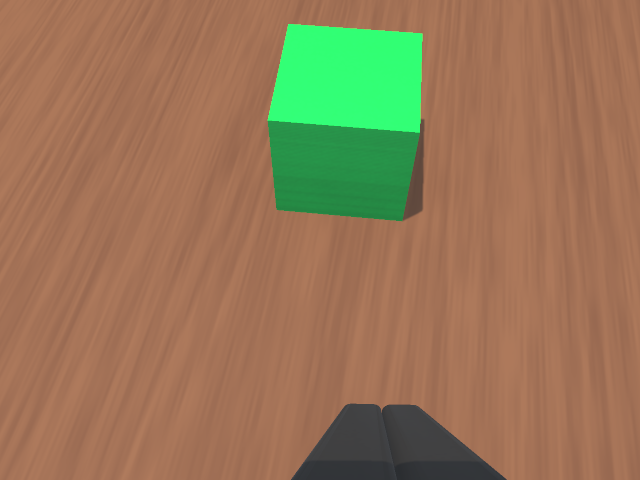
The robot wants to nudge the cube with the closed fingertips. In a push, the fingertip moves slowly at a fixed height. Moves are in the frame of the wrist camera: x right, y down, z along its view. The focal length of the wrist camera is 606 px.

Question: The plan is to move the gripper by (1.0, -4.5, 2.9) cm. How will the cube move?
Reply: It slides, and turns counterclockwise by about 20° (seen from above).

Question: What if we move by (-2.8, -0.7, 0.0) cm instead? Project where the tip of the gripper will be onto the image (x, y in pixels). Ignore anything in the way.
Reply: (214, 377)
